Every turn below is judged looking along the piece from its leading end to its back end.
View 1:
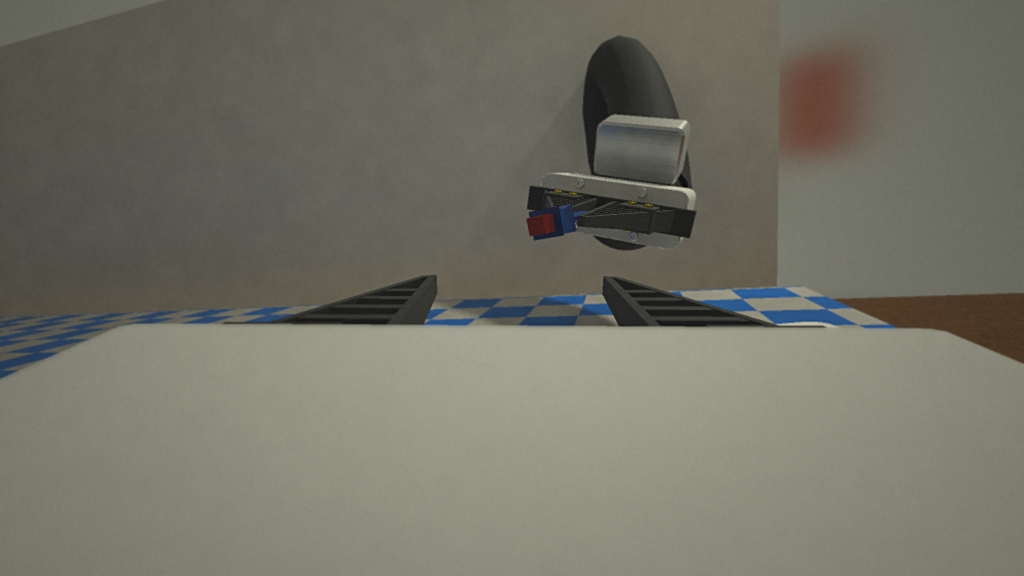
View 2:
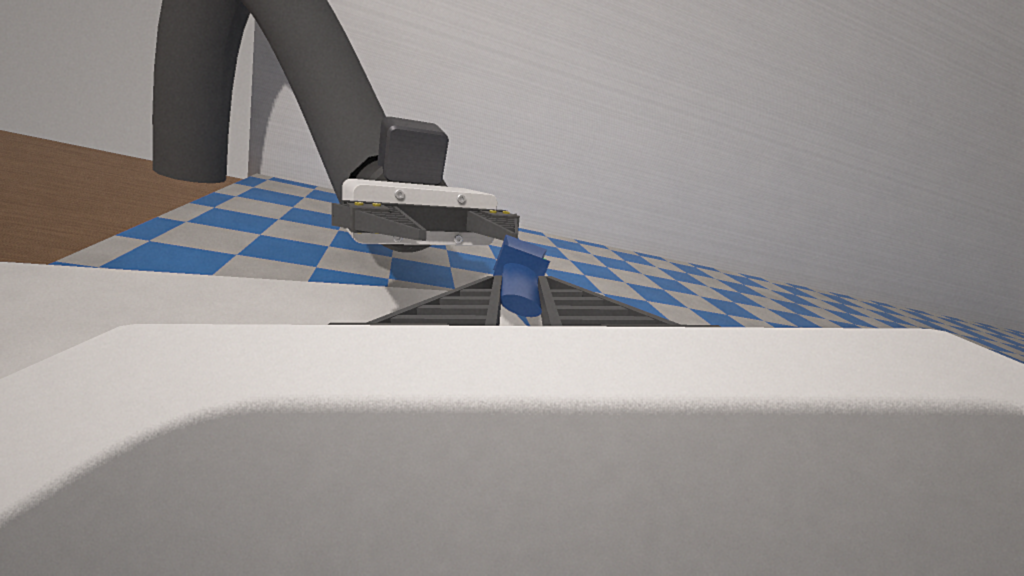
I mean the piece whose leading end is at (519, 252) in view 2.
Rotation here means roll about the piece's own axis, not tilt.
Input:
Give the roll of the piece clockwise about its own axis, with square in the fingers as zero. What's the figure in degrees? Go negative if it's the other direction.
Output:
-20

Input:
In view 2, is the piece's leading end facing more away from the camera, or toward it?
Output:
Away

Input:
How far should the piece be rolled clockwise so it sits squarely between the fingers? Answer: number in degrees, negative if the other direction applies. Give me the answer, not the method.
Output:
+20
